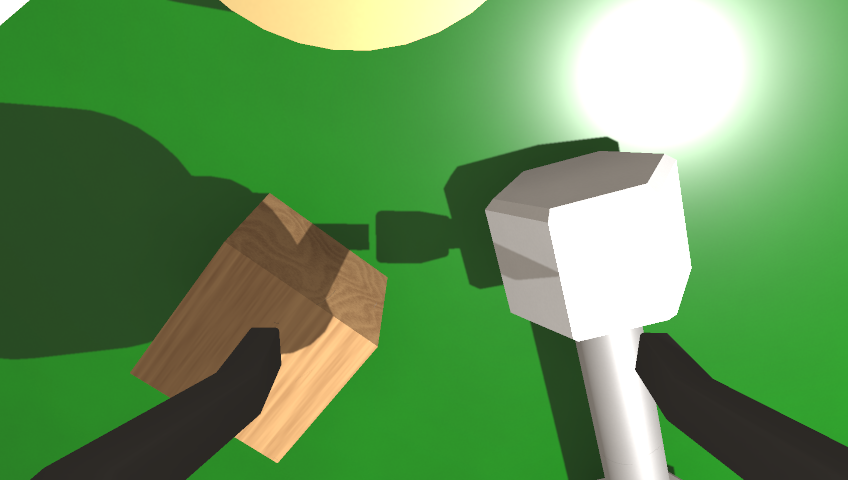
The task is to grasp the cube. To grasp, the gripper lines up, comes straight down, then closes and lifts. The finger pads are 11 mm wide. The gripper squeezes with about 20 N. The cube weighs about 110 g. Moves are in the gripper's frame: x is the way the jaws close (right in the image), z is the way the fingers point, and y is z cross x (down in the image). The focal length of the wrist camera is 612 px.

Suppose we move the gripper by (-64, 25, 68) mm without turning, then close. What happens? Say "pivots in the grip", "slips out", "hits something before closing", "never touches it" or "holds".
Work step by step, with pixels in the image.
Open fingertips: (148, 313) and (388, 316)
Their height above the table: 26 mm
Way in: clear.
The fingers overlap it by 30 mm from their tips.
Width at the pads: 76 mm
Once gripped, the pads press on it about 15° from head-on.
Weight: about 110 g
Center of mass: (273, 319), 1 mm horizontally from the middle of where it's gripped
The pads can hold that.
Answer: holds

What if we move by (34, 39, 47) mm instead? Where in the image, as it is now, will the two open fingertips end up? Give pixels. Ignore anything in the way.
(420, 383) and (677, 387)

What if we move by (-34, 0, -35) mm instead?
(56, 439) and (521, 445)
